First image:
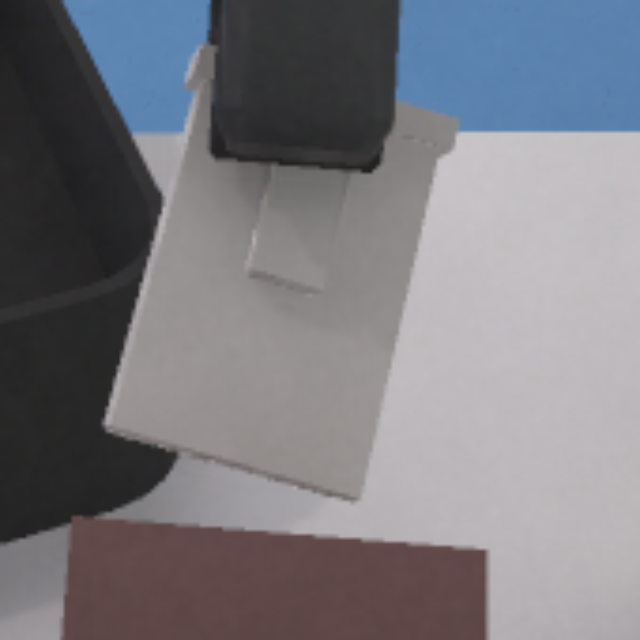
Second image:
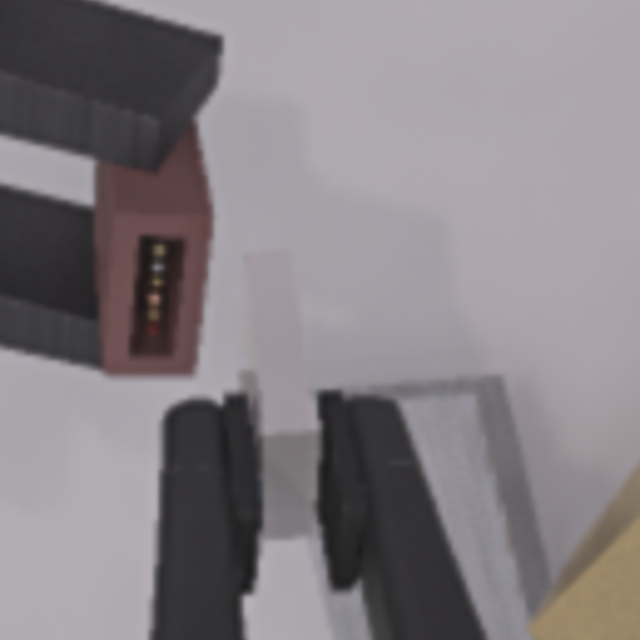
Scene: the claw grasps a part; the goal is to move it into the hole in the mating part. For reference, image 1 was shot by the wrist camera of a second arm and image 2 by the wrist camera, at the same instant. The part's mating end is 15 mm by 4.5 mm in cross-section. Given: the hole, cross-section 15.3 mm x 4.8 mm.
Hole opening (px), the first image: [274, 532]
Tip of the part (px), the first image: [228, 466]
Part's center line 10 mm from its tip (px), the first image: [270, 297]
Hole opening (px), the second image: [156, 299]
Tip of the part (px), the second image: [267, 301]
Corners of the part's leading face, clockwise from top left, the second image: [243, 250], [289, 246], [289, 348], [246, 352]
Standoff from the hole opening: 3 mm
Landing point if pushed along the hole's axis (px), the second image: [263, 282]
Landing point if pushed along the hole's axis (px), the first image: [224, 528]
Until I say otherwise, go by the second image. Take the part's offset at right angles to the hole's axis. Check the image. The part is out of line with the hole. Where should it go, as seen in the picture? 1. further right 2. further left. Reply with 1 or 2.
2
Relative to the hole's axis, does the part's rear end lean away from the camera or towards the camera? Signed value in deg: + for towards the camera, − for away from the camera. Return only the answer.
-11
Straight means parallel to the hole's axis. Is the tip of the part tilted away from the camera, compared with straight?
No
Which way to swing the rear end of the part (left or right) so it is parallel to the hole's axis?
Right
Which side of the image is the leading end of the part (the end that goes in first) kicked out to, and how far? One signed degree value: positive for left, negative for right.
-3°
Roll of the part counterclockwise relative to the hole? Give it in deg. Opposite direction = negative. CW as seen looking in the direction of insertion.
+8
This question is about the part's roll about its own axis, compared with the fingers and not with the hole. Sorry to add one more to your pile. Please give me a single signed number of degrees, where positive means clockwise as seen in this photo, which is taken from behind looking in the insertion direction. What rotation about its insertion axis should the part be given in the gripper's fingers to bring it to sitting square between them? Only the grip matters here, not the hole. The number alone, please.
5
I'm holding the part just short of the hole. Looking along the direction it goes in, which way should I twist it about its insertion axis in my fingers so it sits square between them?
Clockwise
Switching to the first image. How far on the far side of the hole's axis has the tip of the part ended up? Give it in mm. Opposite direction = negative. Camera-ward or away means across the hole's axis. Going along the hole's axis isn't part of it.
+11
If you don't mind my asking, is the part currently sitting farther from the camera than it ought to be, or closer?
farther
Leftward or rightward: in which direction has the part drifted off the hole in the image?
Leftward
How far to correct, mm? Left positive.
-3 mm
